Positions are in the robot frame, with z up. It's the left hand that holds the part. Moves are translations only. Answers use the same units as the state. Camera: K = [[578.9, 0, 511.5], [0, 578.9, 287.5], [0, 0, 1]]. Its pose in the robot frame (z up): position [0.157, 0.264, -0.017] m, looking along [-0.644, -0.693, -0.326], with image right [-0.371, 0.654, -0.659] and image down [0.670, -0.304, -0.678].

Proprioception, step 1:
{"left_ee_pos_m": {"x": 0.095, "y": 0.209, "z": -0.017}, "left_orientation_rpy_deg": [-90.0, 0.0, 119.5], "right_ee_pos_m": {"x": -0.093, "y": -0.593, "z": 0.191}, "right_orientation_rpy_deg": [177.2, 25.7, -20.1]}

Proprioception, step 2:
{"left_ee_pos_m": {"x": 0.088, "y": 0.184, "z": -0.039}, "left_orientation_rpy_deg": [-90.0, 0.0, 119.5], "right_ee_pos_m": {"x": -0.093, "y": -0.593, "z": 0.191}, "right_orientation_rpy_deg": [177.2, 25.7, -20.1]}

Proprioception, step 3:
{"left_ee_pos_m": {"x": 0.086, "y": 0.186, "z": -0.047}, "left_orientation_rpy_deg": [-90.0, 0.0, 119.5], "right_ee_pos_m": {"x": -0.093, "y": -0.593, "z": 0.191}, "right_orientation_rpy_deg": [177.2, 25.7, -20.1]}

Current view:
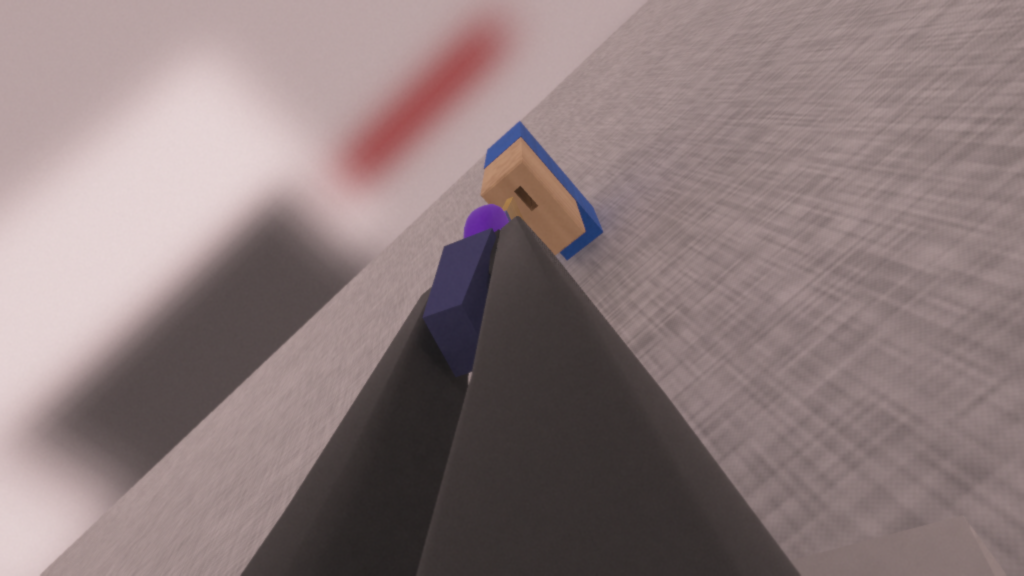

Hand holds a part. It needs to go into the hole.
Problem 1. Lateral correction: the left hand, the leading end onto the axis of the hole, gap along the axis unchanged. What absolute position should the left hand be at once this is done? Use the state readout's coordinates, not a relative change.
{"x": 0.086, "y": 0.186, "z": -0.052}
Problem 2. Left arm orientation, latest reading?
[-90.0, 0.0, 119.5]
